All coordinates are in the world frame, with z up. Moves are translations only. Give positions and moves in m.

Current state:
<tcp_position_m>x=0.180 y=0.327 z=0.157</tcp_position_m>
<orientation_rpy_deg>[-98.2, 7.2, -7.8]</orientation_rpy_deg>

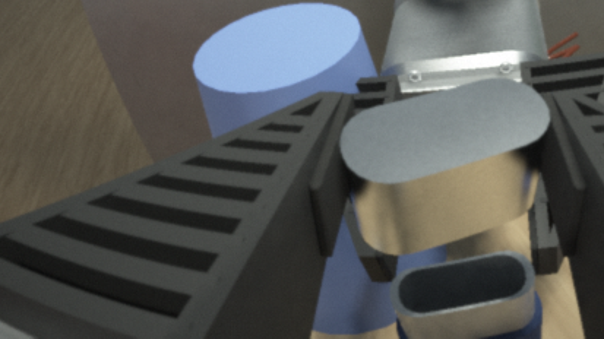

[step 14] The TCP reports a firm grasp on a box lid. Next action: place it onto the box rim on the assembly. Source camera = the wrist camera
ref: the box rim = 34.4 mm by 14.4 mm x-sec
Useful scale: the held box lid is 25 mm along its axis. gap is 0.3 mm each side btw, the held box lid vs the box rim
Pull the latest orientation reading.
[-98.2, 7.2, -7.8]
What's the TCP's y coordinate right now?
0.327
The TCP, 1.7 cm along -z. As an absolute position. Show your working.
Now at x=0.180 y=0.327 z=0.157
Move by x=0.000 y=0.000 z=-0.017
x: 0.180 + 0.000 = 0.180
y: 0.327 + 0.000 = 0.327
z: 0.157 - 0.017 = 0.140
=> x=0.180 y=0.327 z=0.140
